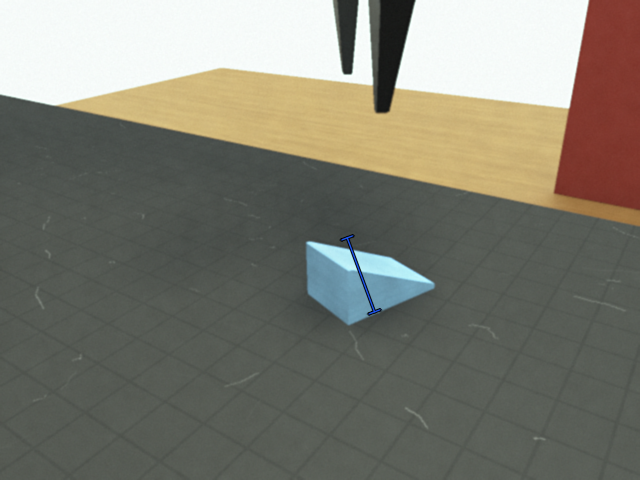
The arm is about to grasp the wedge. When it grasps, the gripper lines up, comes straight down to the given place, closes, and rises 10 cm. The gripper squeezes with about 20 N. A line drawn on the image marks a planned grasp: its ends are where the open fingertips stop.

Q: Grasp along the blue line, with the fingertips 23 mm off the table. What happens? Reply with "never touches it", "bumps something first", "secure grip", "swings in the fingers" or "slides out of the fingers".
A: slides out of the fingers

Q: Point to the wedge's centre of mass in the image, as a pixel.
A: (359, 278)
